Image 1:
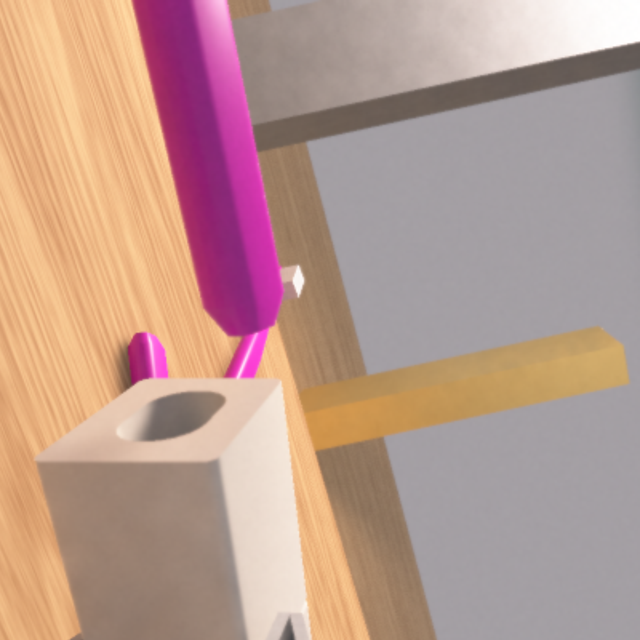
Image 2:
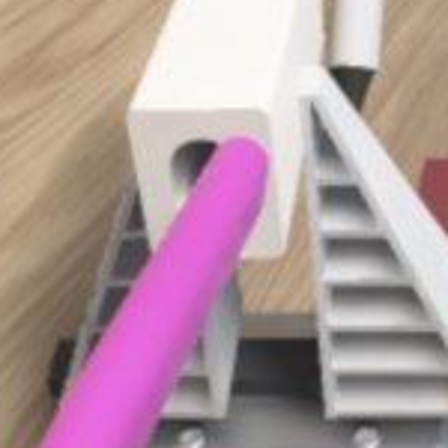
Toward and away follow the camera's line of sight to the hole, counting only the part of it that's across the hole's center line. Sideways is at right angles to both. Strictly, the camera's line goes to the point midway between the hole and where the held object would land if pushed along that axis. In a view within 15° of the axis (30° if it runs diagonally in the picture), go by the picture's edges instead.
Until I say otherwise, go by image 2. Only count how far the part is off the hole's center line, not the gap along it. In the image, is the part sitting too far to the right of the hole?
Yes

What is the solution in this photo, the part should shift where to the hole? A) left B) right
A

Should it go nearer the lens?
No

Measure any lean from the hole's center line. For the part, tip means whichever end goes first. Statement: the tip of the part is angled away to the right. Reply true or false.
true

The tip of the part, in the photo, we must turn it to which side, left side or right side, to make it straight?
left

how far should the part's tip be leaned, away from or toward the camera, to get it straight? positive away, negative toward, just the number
-2°

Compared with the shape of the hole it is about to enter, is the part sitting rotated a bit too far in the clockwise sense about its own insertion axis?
Yes
